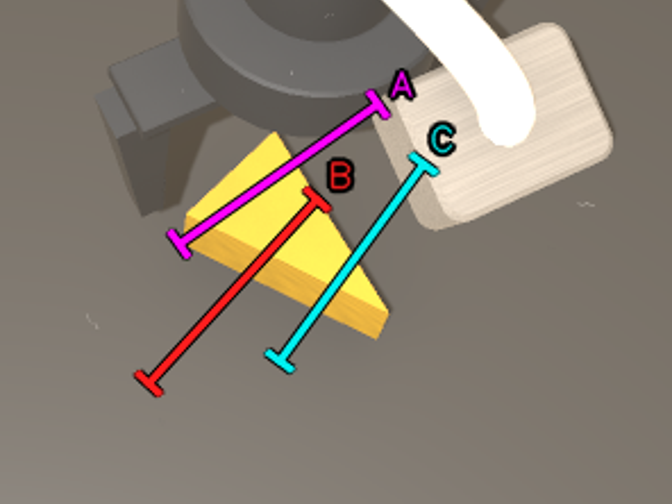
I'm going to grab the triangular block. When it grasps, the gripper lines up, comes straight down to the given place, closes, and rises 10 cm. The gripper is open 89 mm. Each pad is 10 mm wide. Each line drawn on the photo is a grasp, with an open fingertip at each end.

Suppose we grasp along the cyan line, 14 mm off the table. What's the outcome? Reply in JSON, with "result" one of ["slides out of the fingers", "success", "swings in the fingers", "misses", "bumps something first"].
{"result": "success"}
